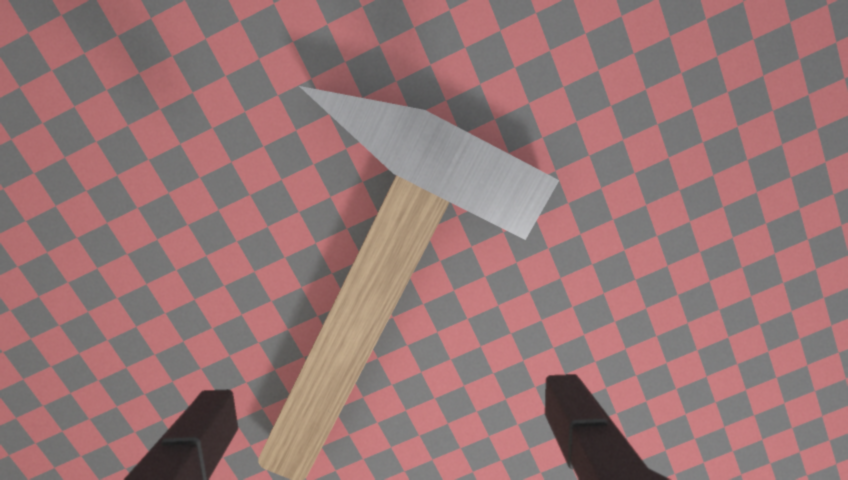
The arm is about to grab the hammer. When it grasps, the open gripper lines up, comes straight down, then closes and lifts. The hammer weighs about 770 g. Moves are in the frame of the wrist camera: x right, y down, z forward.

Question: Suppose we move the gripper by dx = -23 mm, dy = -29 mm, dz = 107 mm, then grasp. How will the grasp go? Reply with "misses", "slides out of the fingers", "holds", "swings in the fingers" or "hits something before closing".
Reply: swings in the fingers

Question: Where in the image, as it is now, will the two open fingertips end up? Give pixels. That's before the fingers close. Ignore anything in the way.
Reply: (275, 279) and (448, 271)

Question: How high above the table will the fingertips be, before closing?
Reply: 7 mm

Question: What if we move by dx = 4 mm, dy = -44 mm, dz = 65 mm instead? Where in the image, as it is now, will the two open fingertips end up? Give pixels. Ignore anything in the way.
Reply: (305, 252) and (514, 243)

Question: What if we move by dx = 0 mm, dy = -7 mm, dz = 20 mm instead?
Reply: (260, 365) and (529, 354)

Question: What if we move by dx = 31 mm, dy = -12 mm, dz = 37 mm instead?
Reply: (360, 341) and (602, 330)

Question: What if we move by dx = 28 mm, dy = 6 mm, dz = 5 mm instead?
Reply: (334, 425) and (632, 412)

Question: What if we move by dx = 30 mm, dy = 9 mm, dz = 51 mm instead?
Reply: (362, 385) and (586, 375)

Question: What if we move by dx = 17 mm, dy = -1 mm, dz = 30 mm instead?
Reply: (317, 375) and (569, 364)

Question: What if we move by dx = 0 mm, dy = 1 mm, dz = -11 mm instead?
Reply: (220, 427) and (554, 411)
